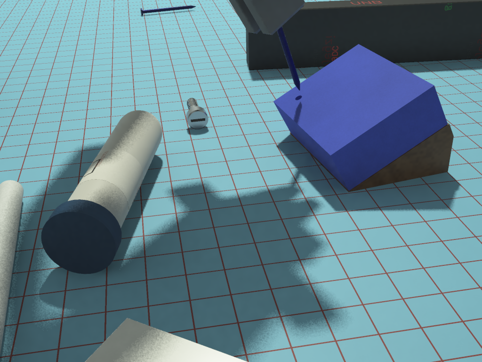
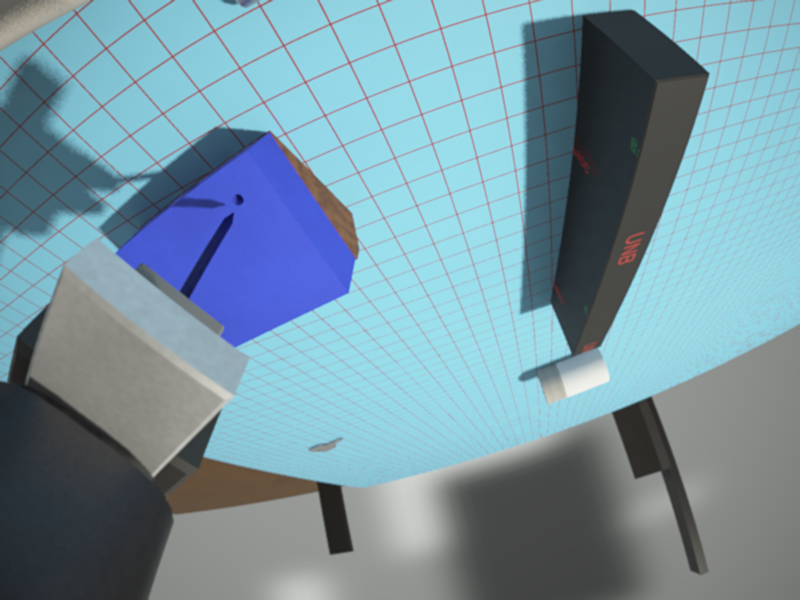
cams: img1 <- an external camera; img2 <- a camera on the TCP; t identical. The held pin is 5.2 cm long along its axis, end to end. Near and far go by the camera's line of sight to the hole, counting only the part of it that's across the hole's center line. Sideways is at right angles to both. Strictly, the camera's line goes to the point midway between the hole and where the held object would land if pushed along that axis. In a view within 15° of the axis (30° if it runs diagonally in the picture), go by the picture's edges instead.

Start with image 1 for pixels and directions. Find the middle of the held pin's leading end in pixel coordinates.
(299, 90)
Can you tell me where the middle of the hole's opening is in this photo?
(298, 97)
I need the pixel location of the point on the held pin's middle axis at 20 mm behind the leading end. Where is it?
(288, 56)
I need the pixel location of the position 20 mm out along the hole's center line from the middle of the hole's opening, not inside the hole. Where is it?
(281, 65)
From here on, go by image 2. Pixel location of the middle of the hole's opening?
(237, 199)
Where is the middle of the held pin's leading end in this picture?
(233, 212)
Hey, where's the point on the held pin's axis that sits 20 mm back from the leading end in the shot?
(206, 256)
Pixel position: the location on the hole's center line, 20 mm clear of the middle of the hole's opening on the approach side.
(211, 230)
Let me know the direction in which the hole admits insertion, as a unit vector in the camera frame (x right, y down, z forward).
[0.02, -0.57, 0.82]
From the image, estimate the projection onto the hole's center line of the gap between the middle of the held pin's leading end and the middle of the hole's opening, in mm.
4
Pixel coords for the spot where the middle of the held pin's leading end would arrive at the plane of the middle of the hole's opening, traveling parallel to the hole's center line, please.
(238, 207)
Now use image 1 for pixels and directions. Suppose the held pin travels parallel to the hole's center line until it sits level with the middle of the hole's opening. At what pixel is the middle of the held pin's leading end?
(302, 96)
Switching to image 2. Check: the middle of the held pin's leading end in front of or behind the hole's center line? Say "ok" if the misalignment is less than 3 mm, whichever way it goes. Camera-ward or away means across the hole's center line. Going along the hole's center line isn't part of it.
ok
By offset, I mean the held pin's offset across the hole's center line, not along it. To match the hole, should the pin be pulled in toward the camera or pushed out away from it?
Pulled in
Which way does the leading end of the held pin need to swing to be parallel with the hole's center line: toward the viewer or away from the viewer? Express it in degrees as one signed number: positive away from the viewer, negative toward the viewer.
+8
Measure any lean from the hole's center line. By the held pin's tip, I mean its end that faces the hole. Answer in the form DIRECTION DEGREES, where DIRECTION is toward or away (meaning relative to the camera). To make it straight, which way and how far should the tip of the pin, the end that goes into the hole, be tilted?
away 8
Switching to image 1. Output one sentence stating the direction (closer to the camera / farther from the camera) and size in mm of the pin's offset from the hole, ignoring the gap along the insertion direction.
The pin is 1 mm closer to the camera.
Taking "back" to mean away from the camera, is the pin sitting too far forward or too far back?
too far forward
